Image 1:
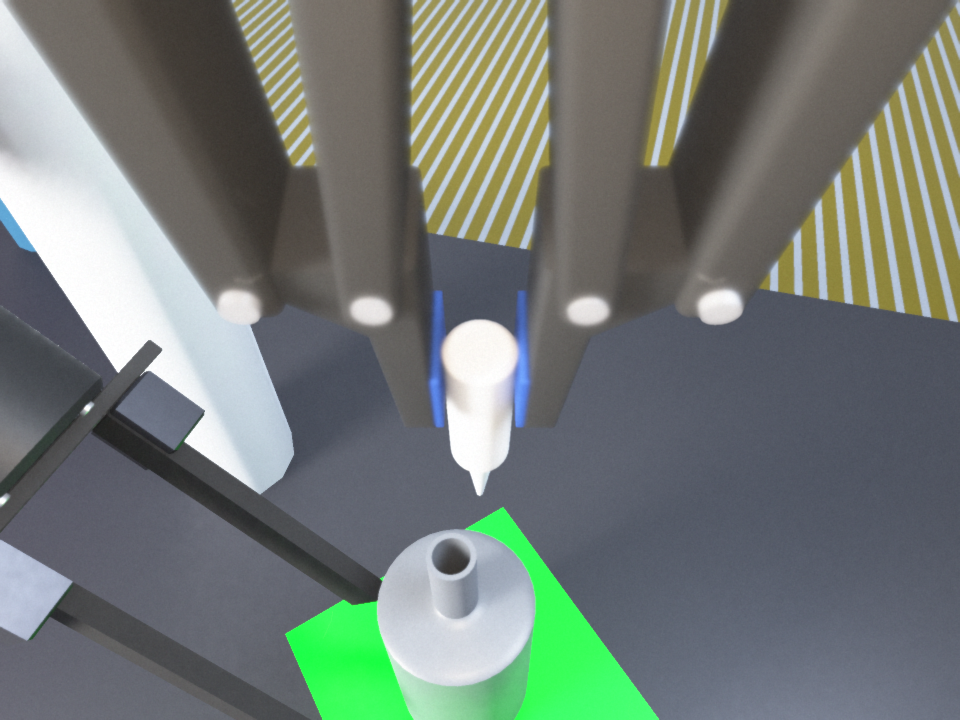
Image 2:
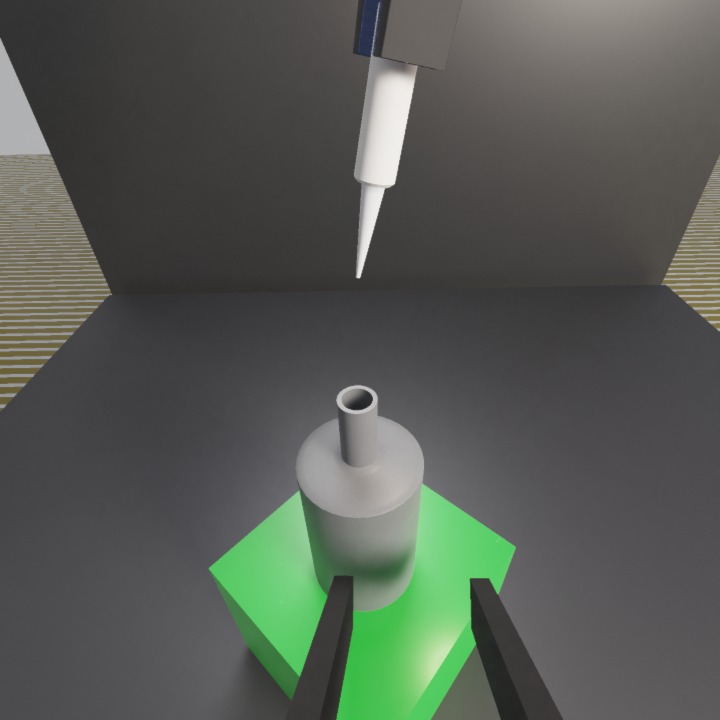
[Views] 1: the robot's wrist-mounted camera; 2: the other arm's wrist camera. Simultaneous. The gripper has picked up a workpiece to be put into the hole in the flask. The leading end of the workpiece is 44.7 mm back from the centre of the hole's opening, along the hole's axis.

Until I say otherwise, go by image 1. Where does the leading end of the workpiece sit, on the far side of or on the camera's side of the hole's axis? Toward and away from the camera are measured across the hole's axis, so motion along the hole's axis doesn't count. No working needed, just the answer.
Camera's side

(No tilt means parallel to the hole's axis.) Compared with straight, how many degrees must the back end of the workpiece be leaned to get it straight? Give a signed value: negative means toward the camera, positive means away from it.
+12°

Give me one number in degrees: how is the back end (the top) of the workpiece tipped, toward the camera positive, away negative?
+12°
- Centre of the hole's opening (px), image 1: (451, 556)
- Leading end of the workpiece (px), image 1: (480, 492)
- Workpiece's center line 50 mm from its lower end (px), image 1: (480, 404)
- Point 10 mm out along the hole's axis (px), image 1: (449, 541)
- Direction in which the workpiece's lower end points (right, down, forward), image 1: [0.00, 0.49, 0.87]
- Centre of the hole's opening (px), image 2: (357, 399)
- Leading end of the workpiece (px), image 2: (357, 277)
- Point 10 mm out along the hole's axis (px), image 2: (356, 378)
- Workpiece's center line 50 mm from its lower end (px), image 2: (387, 101)
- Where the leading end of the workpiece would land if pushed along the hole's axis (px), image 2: (361, 380)
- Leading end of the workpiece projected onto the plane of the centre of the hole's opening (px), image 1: (482, 569)

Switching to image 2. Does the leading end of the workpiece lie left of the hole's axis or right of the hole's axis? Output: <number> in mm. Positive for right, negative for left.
+2.0

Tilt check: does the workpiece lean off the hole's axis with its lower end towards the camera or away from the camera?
Towards

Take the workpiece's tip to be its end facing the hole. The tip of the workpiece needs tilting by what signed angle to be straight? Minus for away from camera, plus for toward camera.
-4°
